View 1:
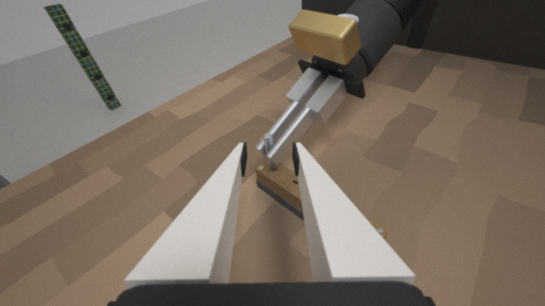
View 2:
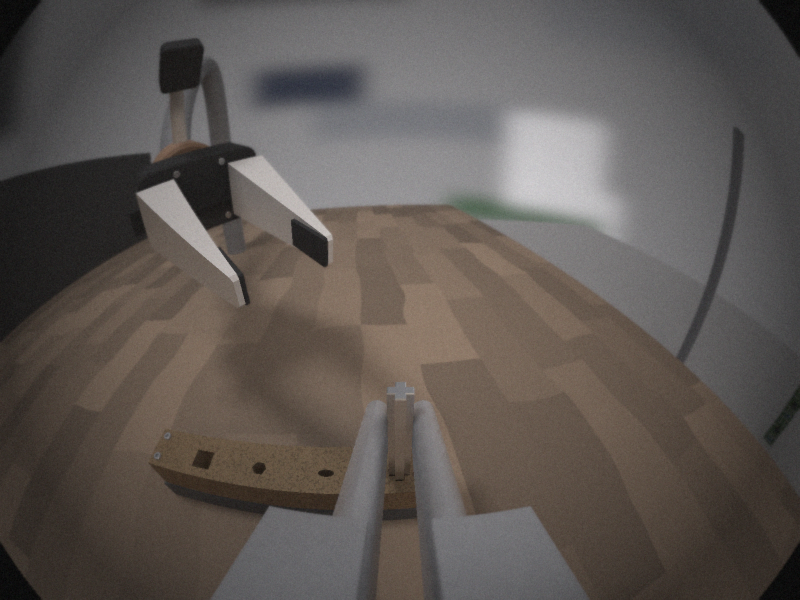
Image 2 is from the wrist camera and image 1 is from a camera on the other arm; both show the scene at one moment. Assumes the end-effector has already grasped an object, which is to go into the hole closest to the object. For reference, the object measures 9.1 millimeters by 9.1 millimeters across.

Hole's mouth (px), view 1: (274, 168)
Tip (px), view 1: (273, 167)
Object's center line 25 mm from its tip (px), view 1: (271, 153)
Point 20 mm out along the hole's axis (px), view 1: (272, 156)
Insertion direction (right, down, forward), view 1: [0.08, 0.72, 0.68]
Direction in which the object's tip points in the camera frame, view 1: [0.13, 0.70, 0.70]
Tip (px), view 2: (399, 471)
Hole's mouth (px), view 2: (399, 472)
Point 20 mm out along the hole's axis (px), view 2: (399, 448)
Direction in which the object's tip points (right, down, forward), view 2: [-0.01, 0.91, 0.41]
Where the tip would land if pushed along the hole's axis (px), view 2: (399, 472)
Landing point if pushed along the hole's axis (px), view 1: (273, 168)

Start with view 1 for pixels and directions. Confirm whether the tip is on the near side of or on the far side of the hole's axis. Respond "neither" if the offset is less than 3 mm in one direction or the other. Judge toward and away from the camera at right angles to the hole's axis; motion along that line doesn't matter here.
neither

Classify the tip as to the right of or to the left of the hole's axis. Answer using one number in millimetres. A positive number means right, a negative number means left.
0

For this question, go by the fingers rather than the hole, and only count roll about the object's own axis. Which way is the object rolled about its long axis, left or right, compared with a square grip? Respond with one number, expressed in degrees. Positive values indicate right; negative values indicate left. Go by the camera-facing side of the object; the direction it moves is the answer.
0

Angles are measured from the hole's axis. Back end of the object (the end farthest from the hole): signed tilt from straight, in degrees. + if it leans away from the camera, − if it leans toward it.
-2°

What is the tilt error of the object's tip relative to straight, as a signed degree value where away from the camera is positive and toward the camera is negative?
+2°

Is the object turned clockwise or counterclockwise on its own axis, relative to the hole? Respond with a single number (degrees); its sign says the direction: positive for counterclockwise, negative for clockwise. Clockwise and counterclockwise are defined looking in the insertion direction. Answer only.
-4

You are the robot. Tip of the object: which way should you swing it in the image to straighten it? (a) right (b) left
b
